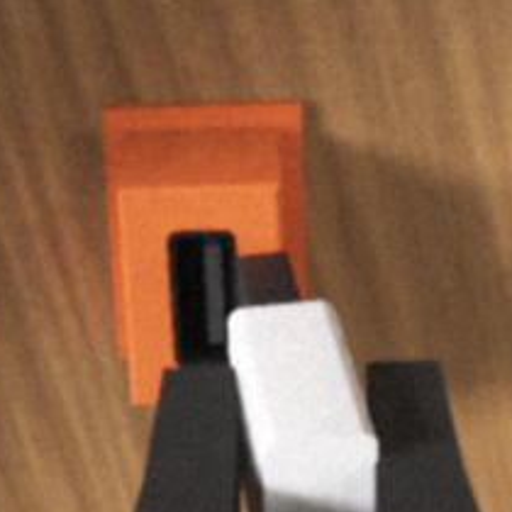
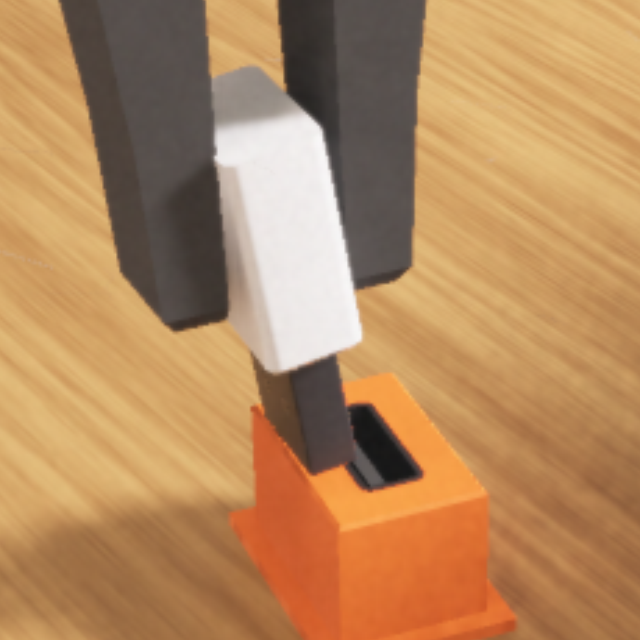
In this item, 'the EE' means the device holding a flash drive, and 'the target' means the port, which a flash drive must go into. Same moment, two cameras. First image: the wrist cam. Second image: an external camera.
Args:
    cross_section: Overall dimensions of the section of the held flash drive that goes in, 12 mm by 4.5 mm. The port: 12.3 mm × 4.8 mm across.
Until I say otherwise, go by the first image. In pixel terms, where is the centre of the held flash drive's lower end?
(263, 311)
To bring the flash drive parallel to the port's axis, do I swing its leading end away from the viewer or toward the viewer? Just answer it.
Away
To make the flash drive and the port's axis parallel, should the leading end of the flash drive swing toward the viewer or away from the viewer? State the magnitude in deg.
Away, 3°
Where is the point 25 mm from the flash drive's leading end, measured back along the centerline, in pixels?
(307, 475)
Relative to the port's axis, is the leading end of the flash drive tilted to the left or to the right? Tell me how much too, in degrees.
Left, 8°
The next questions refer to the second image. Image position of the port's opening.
(366, 445)
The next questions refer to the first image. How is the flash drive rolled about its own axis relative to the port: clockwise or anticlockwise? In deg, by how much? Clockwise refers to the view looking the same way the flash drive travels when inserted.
0°
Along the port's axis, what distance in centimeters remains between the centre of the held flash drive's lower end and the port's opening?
0.21 cm
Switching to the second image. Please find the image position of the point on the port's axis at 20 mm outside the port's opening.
(363, 248)
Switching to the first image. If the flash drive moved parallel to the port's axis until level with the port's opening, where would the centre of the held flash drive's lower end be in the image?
(263, 300)
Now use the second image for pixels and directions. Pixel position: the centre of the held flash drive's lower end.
(310, 438)
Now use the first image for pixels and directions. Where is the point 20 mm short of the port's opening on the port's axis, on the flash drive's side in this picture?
(198, 414)
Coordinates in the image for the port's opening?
(204, 299)
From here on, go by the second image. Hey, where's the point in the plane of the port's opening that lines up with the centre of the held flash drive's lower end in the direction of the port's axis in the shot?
(311, 457)
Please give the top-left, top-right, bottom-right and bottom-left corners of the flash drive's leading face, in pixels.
(263, 416), (309, 399), (359, 461), (311, 479)
